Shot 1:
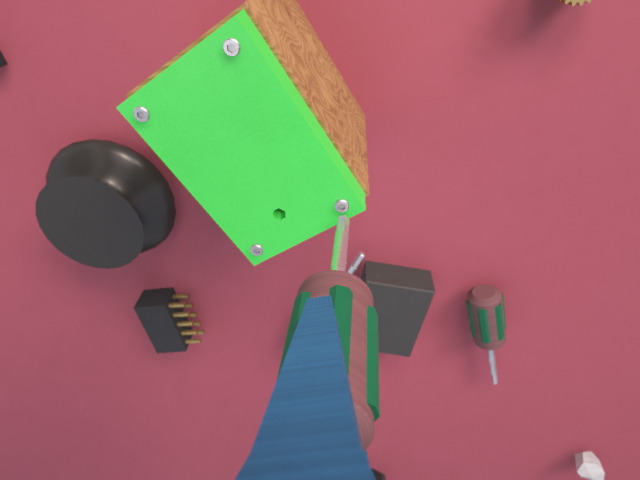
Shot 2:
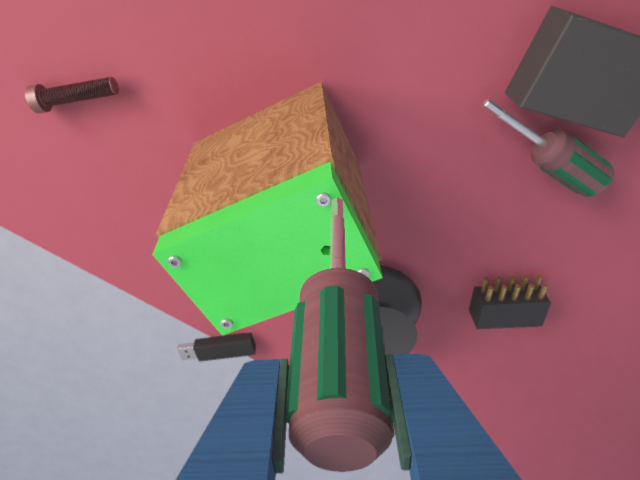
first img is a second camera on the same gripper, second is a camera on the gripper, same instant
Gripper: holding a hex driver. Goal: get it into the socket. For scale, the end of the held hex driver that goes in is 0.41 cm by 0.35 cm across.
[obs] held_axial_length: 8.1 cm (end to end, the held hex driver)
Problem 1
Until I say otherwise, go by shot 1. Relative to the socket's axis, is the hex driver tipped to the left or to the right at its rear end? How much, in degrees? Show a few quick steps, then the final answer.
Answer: Tip at (343, 219)
30 mm back along its center line: (337, 273)
If it were straight, that would be at (341, 279)
The difference has a component of 4.8 px to the left
At about 3.75 px/mm, that's 4.8 / 3.75 = 1.3 mm
Its rear end leans asin(1.3 / 30) = 2° that way, so its tip points to the right
Final answer: left, 2°
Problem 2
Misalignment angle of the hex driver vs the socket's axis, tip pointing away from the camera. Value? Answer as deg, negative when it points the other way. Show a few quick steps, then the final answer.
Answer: Tip at (343, 219)
30 mm back along its center line: (337, 273)
If it were straight, that would be at (341, 279)
The difference has a component of 4.9 px nearer to the camera
At about 2.94 px/mm, that's 4.9 / 2.94 = 1.7 mm
Its rear end leans asin(1.7 / 30) = 3° that way, so its tip points further from the camera
Final answer: +3
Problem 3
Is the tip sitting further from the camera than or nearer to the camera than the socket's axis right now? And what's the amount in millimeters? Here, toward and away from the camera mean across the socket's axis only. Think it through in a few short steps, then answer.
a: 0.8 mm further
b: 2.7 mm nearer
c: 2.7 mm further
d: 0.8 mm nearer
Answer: Shot 1: tip at (343, 219), socket at (279, 214)
Shot 2: tip at (337, 202), socket at (327, 250)
Let g be the gap along the axis, d the offset away from shot 1's camera, and s the offset to the right in shot 1
s ≈ 20.9 mm
In shot 1 it looks -3.3 mm out along the axis: 0.53 g + 0.84 d - 0.11 s = -3.3
In shot 2 it looks 4.6 mm across the axis (right is positive): 0.94 d + 0.34 s = 4.6
Solving: g = 2.3 mm, d = -2.7 mm
Final answer: b
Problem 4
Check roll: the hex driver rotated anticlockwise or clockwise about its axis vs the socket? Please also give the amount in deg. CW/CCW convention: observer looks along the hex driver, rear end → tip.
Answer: clockwise, 21°
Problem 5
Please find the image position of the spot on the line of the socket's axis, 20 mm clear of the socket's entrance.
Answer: (270, 249)
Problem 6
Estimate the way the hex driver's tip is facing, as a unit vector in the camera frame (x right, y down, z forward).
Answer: [0.12, -0.51, 0.85]
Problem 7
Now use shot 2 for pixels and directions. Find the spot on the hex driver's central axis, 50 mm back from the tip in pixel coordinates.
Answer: (338, 321)
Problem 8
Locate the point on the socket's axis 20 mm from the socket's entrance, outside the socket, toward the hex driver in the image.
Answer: (330, 289)
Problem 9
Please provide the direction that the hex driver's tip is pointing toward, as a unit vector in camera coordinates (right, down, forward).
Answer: [0.05, -0.61, 0.79]
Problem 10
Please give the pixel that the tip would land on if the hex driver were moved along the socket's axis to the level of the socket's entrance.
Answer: (336, 198)
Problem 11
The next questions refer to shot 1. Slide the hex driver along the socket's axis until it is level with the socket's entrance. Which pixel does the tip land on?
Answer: (343, 216)
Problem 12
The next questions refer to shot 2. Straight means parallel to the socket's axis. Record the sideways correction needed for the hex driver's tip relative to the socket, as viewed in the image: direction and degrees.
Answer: Left, 4°
